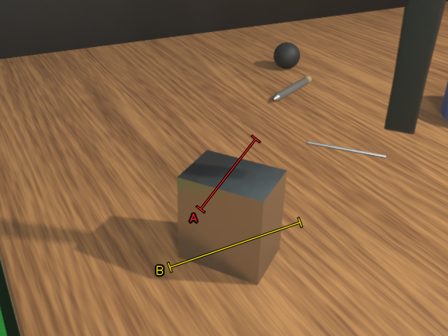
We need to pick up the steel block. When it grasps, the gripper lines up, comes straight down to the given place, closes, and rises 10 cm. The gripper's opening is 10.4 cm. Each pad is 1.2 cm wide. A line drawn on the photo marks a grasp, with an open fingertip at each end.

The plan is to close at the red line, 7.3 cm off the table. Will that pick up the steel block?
No
